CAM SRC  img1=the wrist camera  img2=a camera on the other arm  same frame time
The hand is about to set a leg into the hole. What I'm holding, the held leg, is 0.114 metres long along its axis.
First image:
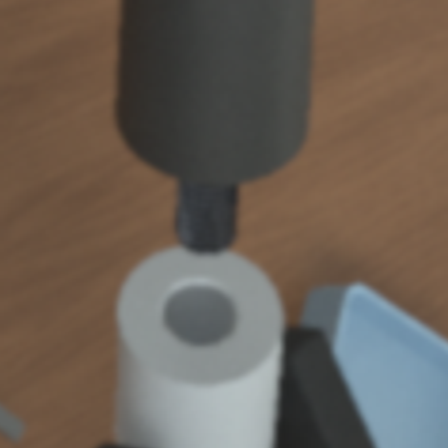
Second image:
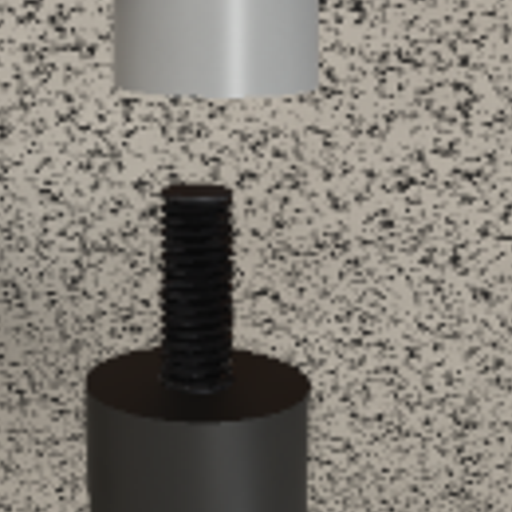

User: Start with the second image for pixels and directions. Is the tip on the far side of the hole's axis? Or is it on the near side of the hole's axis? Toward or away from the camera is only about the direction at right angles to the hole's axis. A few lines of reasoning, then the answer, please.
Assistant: The second image: tip at x=196, y=189, hole at x=215, y=84
The first image: tip at x=205, y=233, hole at x=200, y=311
Let g be the gap along the axis, d the offset away from the second image's camera, and s the offset to the right in the second image
s ≈ -2.0 mm
In the second image it looks 10.9 mm out along the axis: 0.99 g - 0.12 d = 10.9
In the first image it looks 0.2 mm across the axis (right is positive): -0.77 d - 0.64 s = 0.2
Solving: g = 11.2 mm, d = 1.4 mm
So: far side
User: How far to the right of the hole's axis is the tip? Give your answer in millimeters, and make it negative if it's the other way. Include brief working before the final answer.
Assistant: Tip at x=196, y=189, hole at x=215, y=84
Gap along the axis ≈ 11.1 mm
Pushed straight in, it lands at x=196, y=82
Its miss has a component of 18.9 px left
Scale that way ≈ 9.67 px/mm
Offset = 18.9 / 9.67 = 2.0 mm
So: -2.0
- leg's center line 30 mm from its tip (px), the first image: x=214, y=45
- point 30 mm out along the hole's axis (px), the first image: x=209, y=132
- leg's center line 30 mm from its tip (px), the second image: x=196, y=478
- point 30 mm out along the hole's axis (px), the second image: x=215, y=376
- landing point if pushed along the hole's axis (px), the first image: x=202, y=296
